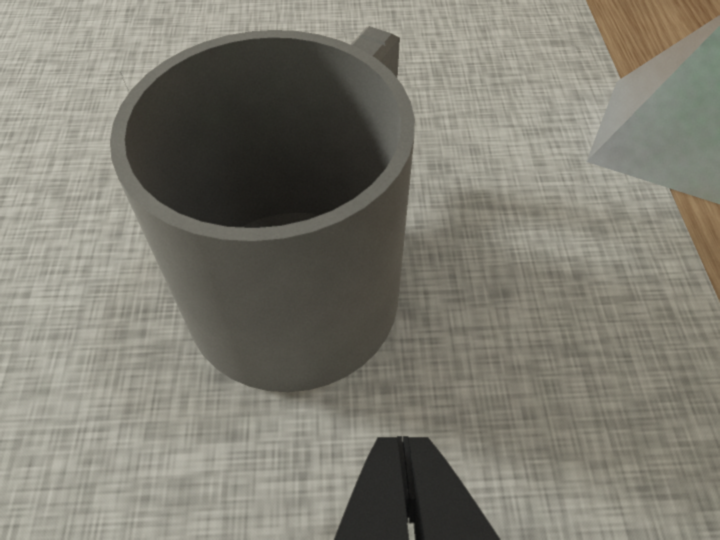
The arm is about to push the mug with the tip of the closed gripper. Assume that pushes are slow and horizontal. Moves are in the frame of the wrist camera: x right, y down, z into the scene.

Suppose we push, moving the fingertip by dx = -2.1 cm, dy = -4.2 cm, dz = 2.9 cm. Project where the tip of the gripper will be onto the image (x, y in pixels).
(320, 271)

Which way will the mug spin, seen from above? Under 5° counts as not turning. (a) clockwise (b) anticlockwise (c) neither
c
